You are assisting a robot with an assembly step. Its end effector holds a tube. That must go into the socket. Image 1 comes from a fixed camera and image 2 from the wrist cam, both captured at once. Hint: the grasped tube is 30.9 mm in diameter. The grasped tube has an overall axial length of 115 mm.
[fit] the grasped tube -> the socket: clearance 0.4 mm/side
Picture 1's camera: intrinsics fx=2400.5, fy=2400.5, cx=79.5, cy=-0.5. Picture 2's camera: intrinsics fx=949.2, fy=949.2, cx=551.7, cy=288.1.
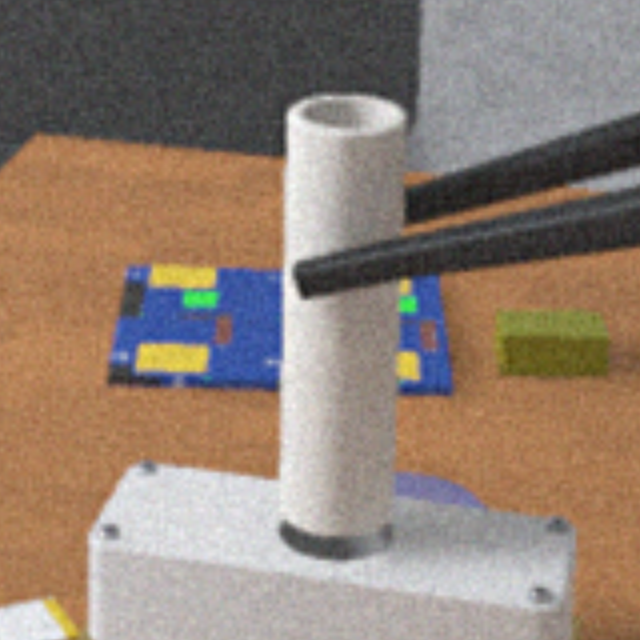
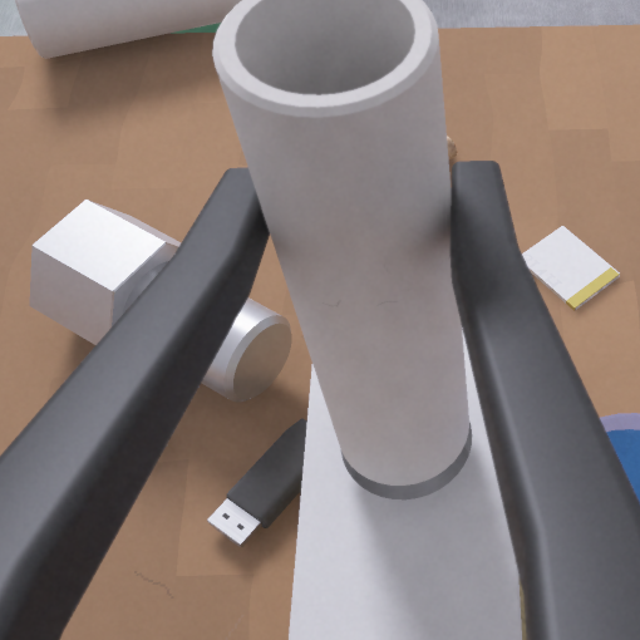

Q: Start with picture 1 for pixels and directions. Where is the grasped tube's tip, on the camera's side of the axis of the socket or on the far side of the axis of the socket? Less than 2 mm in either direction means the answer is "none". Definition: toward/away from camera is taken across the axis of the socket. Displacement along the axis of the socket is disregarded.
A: none
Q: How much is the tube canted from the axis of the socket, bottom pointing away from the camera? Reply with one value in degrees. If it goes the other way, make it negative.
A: 0.0
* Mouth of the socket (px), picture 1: [335, 532]
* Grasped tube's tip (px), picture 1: [336, 508]
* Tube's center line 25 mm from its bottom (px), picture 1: [338, 426]
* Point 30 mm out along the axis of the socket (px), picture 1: [337, 433]
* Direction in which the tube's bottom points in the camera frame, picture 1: [0.01, 0.96, 0.29]
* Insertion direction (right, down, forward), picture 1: [0.01, 0.96, 0.28]
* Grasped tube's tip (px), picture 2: [403, 424]
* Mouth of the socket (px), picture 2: [406, 438]
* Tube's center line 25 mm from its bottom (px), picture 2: [393, 370]
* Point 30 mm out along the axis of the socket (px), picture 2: [394, 374]
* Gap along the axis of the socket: 7.2 mm
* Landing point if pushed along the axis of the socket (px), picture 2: [406, 439]
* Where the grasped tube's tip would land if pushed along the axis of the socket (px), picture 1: [335, 532]
